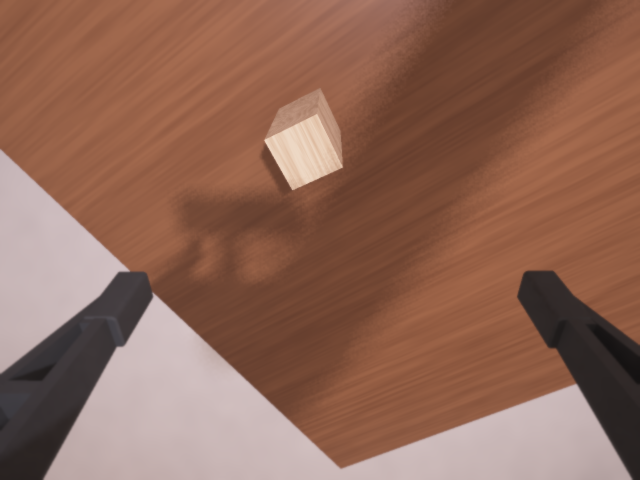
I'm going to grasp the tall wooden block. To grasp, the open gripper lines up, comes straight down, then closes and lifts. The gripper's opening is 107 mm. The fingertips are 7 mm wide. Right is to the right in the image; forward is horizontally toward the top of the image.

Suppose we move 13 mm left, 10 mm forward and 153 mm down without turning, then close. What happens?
It slips out as the fingers close.

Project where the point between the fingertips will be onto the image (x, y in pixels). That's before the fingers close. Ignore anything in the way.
(310, 117)
